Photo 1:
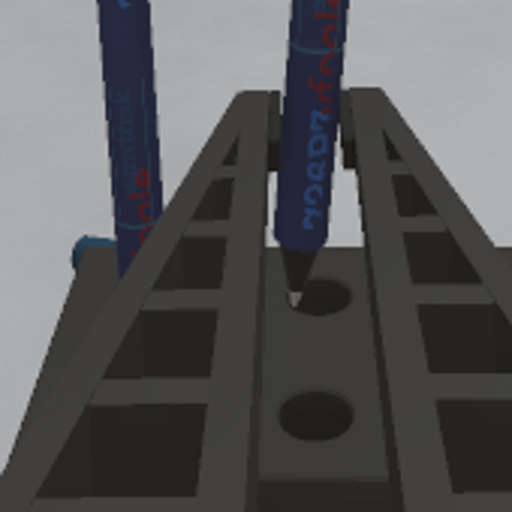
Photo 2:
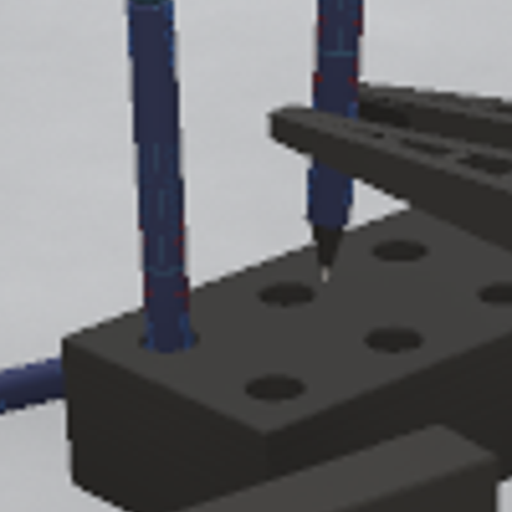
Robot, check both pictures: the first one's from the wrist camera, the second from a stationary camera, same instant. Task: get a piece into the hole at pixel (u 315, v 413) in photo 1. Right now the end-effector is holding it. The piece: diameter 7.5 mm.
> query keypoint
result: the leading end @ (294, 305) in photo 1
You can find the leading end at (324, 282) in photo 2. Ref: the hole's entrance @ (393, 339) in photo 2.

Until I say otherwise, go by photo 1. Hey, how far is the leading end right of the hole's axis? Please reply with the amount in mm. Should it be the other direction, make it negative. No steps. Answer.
-2.3
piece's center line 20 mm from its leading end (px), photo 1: (305, 174)
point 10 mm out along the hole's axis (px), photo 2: (392, 282)
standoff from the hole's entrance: 7.0 mm
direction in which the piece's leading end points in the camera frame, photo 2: [-0.07, 0.88, 0.47]
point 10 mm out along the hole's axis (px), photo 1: (312, 346)
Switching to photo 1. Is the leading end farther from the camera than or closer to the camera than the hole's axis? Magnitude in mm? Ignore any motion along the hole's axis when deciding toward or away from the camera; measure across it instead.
13.5 mm farther
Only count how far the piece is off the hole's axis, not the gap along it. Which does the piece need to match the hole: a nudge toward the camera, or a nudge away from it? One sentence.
It needs a nudge toward the camera.
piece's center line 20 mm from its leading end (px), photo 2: (331, 165)
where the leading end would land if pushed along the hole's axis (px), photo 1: (296, 349)
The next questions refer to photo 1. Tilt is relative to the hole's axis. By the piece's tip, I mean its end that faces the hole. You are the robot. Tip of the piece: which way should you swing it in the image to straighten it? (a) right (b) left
a
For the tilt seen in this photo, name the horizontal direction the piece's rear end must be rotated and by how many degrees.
Left, 6°
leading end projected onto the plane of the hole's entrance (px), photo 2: (326, 320)
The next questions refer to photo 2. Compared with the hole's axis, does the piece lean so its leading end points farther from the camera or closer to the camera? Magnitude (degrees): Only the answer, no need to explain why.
4° closer
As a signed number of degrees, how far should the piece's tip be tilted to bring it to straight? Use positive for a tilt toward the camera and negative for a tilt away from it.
-4°
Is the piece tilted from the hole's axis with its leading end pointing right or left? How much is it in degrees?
5° left
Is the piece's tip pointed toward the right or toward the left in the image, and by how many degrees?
Toward the left, 5°
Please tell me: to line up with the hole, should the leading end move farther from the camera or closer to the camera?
closer
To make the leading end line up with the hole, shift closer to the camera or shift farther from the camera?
closer
